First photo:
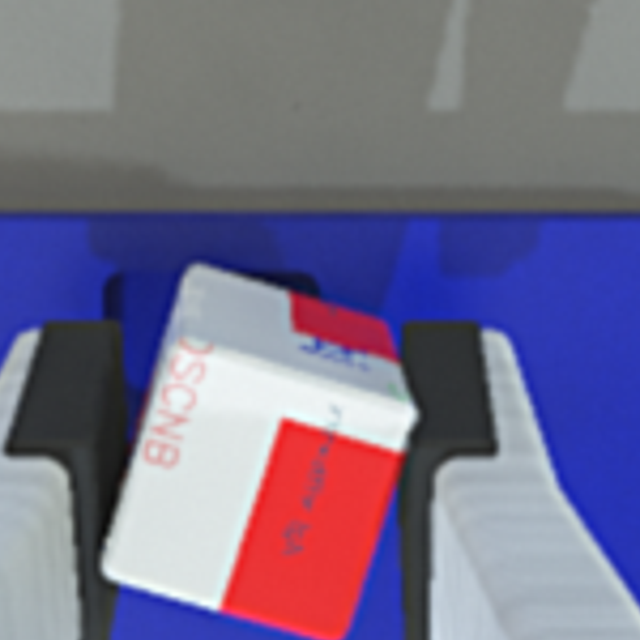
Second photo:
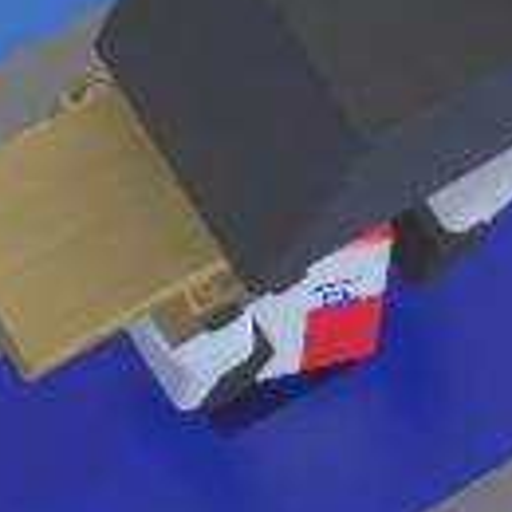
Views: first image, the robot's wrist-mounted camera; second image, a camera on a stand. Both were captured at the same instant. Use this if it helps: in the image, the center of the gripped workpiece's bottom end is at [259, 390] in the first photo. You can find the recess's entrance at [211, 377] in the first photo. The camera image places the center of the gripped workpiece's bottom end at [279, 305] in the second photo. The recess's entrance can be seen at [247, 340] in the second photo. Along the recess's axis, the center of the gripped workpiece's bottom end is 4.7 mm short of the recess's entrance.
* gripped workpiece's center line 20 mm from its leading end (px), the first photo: [259, 453]
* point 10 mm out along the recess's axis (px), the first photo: [203, 405]
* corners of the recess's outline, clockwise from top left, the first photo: [102, 271], [319, 271], [319, 482], [105, 482]
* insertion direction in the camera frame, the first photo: [0.00, -0.09, 1.00]
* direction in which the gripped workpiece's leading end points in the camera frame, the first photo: [-0.05, -0.09, 0.99]
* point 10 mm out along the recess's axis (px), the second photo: [247, 305]
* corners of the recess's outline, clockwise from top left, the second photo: [133, 320], [269, 241], [361, 360], [224, 442]
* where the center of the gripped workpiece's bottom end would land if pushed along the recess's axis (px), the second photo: [278, 322]
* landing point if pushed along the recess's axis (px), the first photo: [261, 378]
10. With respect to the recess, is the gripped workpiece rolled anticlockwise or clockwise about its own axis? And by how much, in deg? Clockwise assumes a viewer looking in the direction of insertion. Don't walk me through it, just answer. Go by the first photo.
18° clockwise
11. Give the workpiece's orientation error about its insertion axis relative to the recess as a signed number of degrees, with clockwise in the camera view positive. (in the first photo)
18°
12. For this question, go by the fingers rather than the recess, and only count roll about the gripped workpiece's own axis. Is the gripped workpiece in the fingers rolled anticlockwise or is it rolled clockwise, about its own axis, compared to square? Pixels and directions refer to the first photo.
clockwise
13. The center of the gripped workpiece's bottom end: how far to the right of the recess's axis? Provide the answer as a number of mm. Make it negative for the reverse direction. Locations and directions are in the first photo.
5.0
